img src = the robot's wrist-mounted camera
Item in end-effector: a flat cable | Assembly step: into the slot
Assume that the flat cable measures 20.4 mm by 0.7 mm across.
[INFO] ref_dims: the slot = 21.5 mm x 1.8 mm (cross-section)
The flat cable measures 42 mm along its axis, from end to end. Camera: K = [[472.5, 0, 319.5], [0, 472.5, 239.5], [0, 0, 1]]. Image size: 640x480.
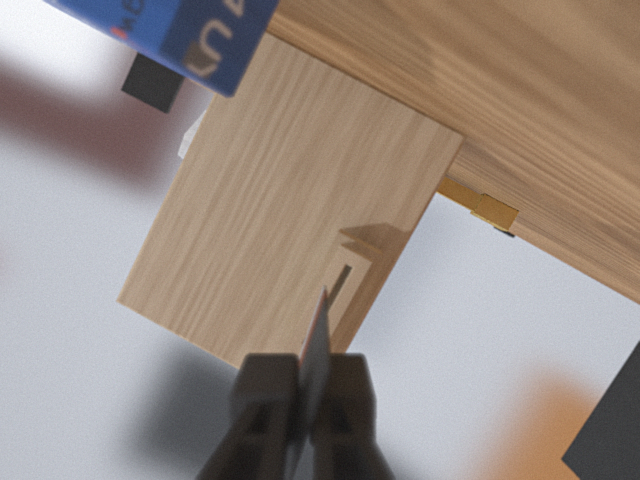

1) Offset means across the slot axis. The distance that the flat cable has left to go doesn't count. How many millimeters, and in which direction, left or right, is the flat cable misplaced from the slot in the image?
1.9 mm, left
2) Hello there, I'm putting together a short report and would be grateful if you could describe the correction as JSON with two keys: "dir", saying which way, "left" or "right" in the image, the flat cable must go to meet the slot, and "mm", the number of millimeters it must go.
{"dir": "right", "mm": 1.9}
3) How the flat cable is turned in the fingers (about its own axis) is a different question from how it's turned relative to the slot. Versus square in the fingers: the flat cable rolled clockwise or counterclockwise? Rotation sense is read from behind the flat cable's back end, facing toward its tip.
clockwise
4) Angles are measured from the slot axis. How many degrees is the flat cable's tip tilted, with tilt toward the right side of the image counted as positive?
-5°
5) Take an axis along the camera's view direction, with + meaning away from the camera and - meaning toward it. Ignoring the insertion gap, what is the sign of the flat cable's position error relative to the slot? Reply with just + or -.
+
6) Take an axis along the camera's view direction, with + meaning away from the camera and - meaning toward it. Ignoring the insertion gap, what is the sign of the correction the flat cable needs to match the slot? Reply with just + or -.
-
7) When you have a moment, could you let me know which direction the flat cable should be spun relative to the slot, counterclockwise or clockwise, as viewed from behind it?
Clockwise
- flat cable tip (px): (309, 331)
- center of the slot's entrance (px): (327, 306)
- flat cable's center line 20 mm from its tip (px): (306, 371)
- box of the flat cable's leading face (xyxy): [292, 285, 326, 376]
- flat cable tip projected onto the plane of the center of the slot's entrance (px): (315, 314)
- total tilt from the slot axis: 5°
